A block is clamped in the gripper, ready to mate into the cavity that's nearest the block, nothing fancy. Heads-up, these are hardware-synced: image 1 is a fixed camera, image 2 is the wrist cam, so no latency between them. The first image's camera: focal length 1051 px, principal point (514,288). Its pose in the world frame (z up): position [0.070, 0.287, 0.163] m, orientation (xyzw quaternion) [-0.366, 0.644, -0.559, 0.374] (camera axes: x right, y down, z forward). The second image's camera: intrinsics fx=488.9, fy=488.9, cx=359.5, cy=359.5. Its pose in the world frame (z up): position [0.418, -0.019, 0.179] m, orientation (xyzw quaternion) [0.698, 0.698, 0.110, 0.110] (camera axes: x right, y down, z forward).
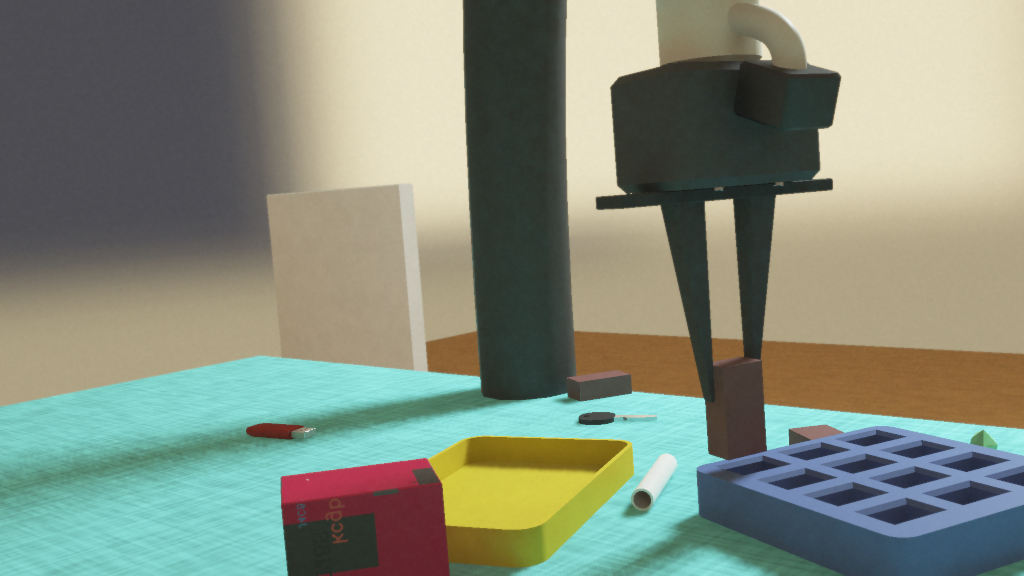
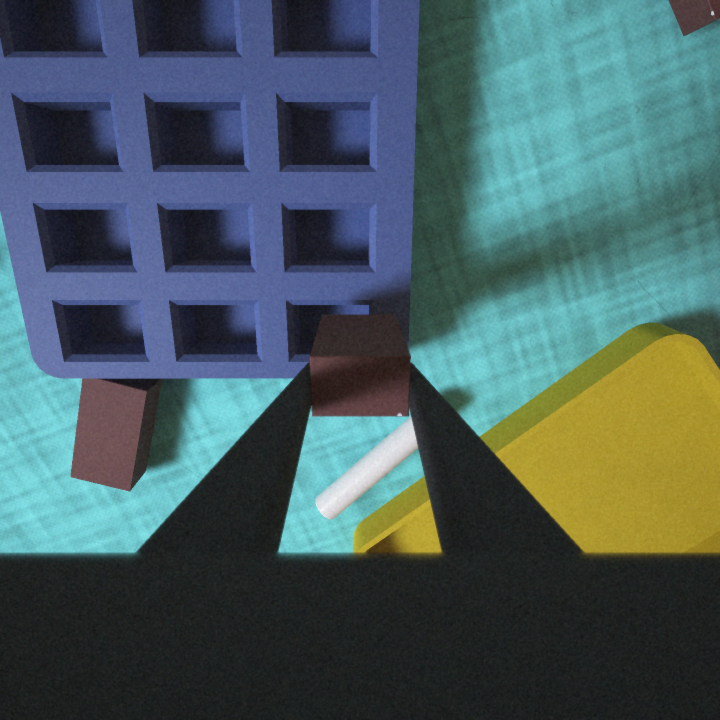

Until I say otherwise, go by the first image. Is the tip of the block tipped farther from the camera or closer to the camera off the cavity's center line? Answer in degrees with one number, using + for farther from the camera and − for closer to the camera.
0
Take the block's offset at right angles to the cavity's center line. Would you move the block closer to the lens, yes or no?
No
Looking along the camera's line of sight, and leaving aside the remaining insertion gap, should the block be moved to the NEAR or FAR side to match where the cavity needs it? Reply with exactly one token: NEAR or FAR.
FAR
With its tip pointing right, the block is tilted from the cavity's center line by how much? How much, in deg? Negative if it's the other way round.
0
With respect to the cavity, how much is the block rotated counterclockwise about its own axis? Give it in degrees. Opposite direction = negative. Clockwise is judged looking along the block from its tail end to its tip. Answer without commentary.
0
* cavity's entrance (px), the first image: (753,465)
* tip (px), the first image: (737,452)
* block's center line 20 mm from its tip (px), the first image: (735,411)
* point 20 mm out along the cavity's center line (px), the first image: (751,423)
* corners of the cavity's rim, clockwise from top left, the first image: (721,466), (762,456), (786,463), (744,473)
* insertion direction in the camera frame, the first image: [0.07, 0.99, 0.10]
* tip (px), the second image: (358,337)
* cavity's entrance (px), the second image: (331,331)
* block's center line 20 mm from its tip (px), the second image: (359,356)
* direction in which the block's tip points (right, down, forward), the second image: [-0.01, -0.31, 0.95]
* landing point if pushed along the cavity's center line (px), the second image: (358,331)
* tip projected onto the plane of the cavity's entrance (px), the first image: (738,468)
